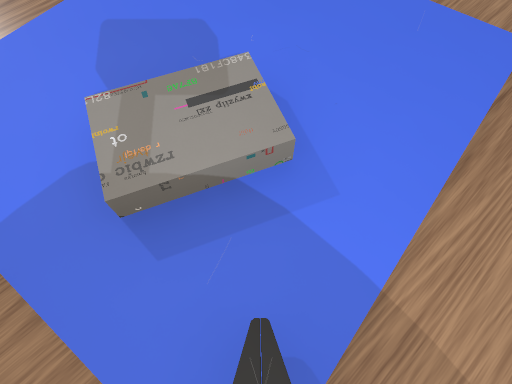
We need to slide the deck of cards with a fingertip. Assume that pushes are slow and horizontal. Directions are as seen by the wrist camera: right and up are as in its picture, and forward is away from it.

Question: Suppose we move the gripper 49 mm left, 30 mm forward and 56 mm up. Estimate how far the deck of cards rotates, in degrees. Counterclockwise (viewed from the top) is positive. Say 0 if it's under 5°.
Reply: -12

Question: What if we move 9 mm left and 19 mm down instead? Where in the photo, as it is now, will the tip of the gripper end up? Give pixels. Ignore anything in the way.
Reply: [234, 372]

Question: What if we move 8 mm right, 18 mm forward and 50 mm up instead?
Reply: [278, 184]
